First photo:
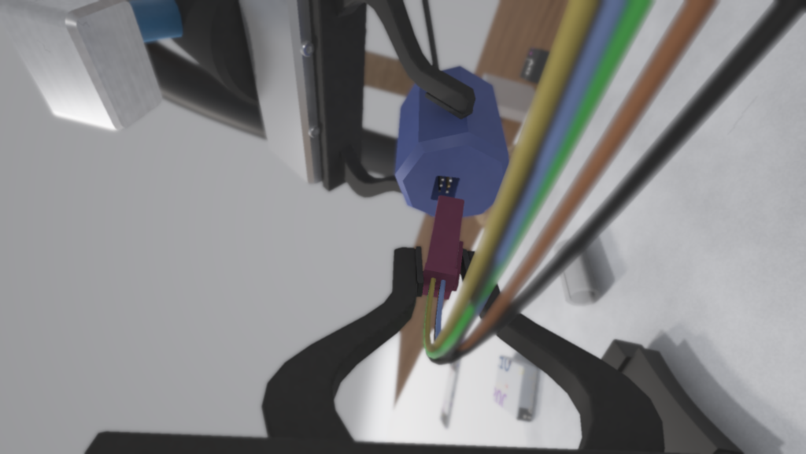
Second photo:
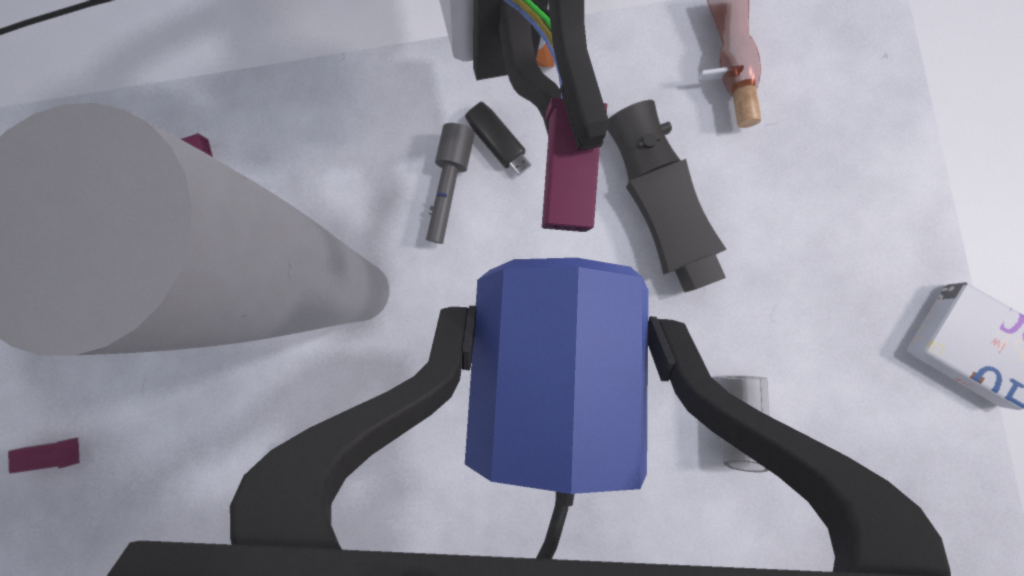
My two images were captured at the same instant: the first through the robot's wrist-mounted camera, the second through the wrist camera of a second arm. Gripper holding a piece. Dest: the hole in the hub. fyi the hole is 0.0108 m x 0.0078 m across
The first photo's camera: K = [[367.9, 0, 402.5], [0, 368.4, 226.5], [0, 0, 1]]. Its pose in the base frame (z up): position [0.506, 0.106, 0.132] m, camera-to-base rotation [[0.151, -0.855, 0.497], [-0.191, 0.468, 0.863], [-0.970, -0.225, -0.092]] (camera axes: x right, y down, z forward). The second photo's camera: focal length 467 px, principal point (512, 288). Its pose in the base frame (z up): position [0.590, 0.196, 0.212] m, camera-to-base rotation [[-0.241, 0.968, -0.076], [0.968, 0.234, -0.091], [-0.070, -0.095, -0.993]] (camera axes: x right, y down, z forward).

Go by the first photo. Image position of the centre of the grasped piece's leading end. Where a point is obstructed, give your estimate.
(449, 209)
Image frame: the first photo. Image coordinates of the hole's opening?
(445, 189)
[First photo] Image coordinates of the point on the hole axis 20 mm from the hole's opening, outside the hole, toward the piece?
(447, 238)
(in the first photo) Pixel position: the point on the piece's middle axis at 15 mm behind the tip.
(442, 248)
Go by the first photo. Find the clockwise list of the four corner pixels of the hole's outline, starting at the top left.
(436, 175), (461, 178), (453, 202), (430, 199)
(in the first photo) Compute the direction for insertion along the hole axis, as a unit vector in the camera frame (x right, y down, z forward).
[0.04, -0.76, 0.64]
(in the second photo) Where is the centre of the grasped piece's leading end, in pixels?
(566, 228)
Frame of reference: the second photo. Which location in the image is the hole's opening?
(572, 272)
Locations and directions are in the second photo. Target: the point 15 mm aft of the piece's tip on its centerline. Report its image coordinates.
(571, 160)
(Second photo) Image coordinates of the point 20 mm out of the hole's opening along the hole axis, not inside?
(575, 184)
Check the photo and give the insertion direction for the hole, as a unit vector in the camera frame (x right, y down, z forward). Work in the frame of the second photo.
[-0.06, 0.98, -0.17]
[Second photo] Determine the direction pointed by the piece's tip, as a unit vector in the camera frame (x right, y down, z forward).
[-0.07, 1.00, -0.01]
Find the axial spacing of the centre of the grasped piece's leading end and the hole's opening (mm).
9.9
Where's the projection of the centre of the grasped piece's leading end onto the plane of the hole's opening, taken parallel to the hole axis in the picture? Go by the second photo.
(565, 272)
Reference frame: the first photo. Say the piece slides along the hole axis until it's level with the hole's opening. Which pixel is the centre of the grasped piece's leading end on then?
(447, 186)
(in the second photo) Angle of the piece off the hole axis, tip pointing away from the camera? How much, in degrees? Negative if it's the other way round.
9
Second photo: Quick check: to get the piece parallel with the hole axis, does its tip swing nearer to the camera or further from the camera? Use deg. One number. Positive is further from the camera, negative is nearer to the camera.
-9
